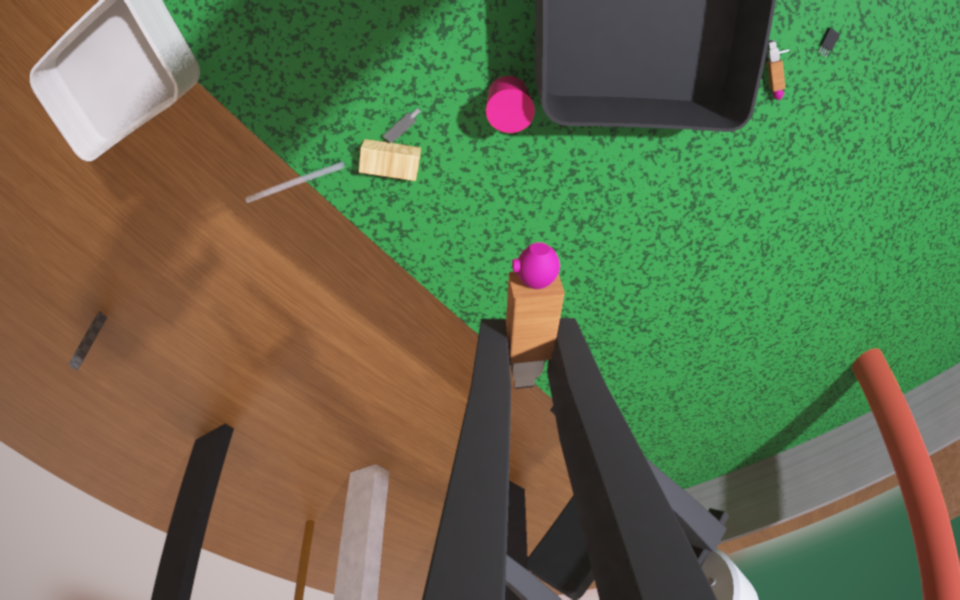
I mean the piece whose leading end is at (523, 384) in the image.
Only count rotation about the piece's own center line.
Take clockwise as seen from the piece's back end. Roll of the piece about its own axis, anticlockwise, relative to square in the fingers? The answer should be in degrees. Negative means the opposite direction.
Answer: 7
